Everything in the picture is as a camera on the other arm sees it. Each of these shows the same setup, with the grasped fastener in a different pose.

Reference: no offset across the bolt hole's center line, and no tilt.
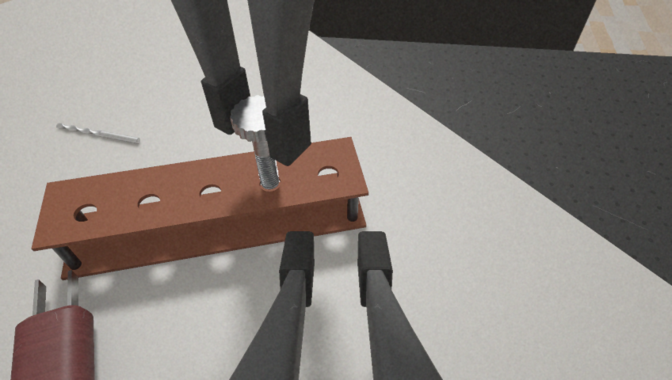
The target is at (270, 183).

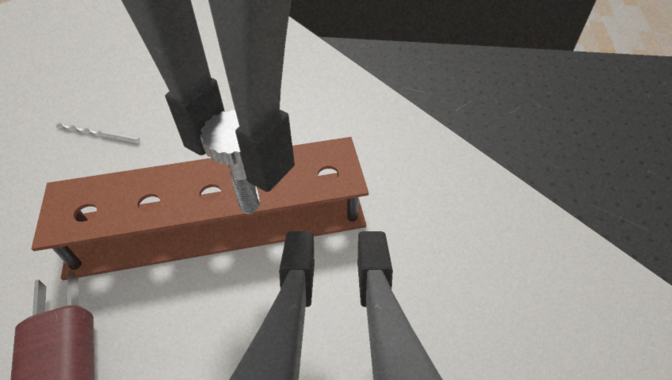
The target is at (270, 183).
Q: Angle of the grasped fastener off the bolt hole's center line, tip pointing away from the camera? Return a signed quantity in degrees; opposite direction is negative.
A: +0.5
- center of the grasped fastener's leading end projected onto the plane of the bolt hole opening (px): (254, 223)

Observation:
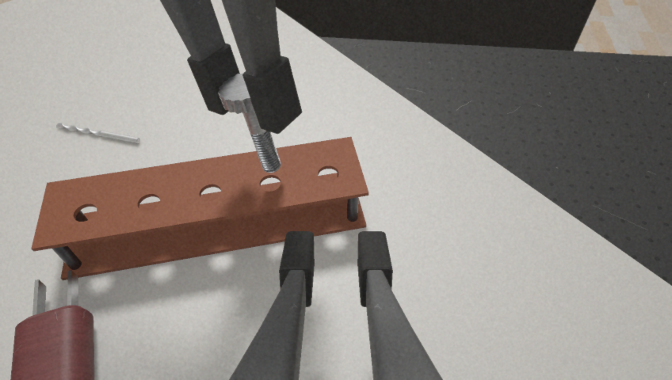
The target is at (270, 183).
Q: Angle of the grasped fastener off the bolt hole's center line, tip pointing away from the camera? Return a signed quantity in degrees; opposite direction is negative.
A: -8.5
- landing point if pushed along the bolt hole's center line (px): (274, 178)

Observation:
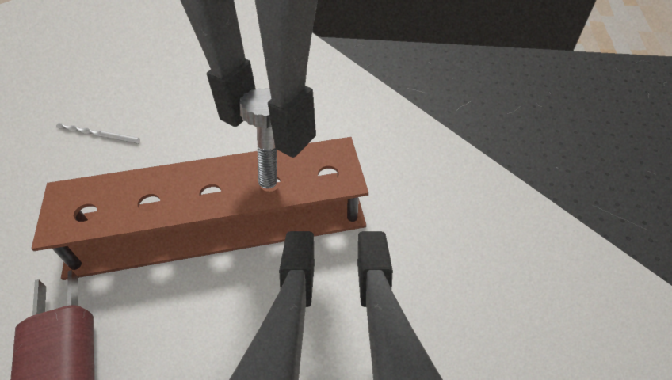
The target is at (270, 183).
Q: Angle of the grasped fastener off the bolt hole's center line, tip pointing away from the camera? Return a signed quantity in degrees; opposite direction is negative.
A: -8.1
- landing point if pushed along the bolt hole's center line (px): (268, 185)

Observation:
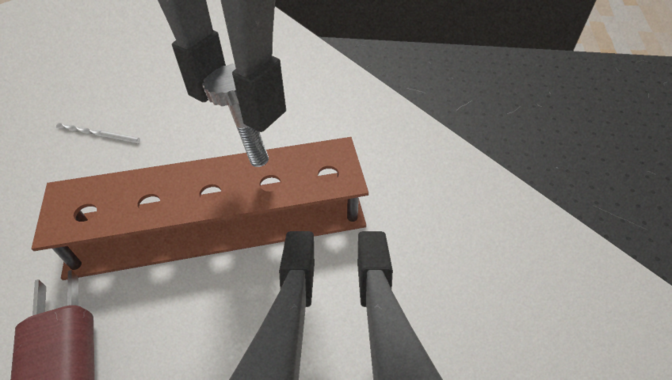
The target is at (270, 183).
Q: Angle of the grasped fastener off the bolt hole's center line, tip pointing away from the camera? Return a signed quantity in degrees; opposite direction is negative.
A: -8.0
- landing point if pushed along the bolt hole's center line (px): (263, 179)

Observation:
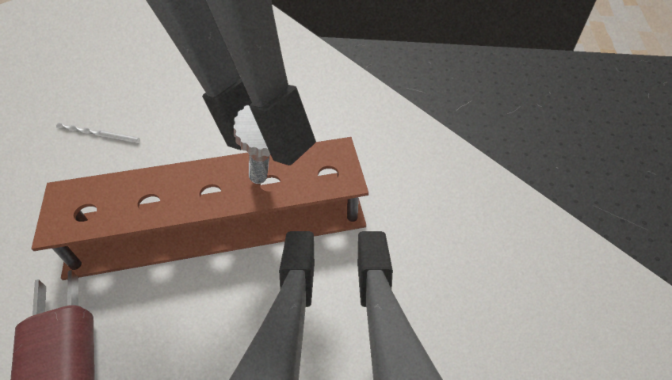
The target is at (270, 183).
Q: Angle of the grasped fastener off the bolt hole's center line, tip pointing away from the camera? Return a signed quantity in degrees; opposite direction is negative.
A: +15.8
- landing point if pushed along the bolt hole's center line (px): (259, 180)
